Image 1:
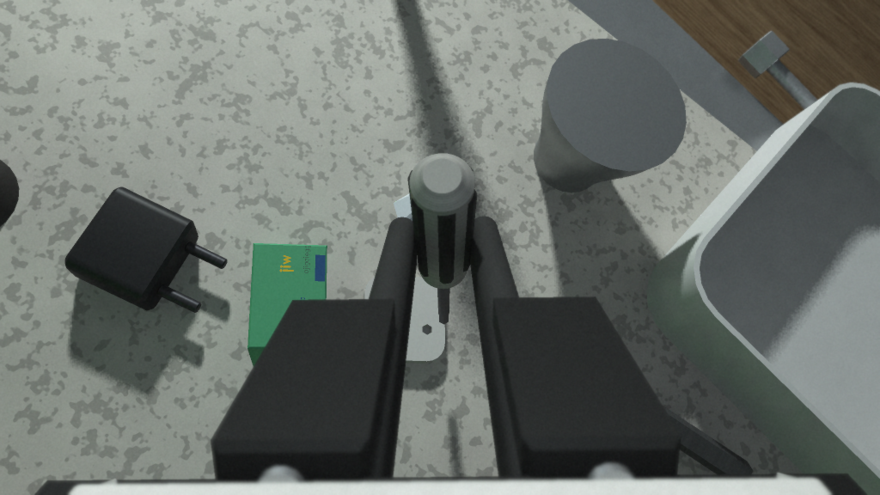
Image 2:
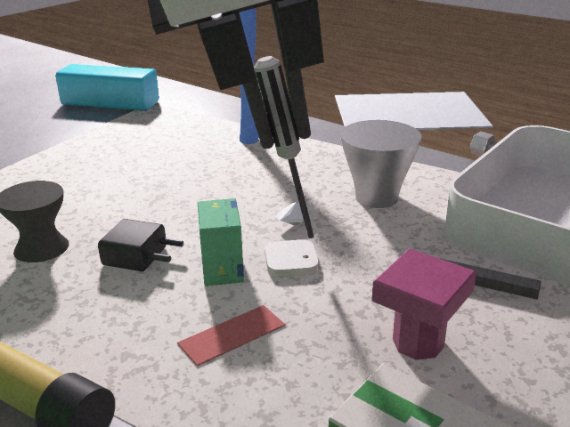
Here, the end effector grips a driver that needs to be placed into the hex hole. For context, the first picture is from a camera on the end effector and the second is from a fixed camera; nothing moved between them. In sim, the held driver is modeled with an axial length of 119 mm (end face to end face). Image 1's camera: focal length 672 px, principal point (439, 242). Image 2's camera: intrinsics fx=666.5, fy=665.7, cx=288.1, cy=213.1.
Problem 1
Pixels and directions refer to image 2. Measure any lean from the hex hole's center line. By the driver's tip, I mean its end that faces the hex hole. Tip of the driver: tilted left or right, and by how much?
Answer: Right by 13°

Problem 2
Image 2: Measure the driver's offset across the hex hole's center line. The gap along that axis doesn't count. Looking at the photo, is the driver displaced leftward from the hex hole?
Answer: No

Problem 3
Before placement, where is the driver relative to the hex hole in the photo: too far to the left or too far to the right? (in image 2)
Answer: It's too far to the right.

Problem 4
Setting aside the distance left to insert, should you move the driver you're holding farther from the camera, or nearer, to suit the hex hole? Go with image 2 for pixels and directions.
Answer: Nearer

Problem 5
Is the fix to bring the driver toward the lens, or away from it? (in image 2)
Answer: Toward the lens, 1.7 mm.

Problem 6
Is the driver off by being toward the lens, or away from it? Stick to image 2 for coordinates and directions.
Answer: Away from the lens, 1.7 mm.
